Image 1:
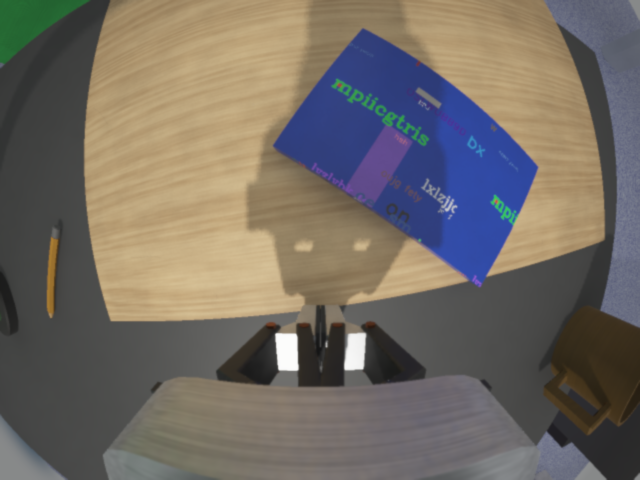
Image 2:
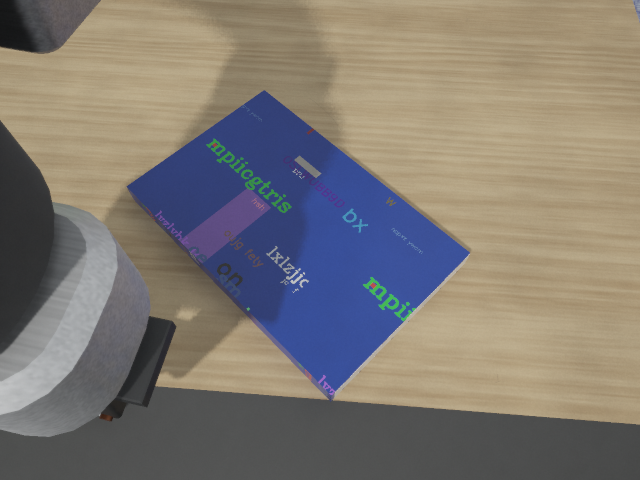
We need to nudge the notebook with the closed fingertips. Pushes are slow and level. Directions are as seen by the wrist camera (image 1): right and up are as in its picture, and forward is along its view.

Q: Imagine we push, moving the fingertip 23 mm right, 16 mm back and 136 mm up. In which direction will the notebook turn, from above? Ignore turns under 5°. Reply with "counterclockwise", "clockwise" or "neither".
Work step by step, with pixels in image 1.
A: The push goes from (320, 320) to (360, 84).
In image 1, it goes mostly up.
The center of mass is at (428, 152).
The push's line passes left of the center of mass.
Pushing up, left of the center of mass, turns it clockwise.
Answer: clockwise

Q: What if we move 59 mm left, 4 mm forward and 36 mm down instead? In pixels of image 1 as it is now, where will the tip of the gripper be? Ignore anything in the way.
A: (230, 366)

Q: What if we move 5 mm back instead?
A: (320, 322)
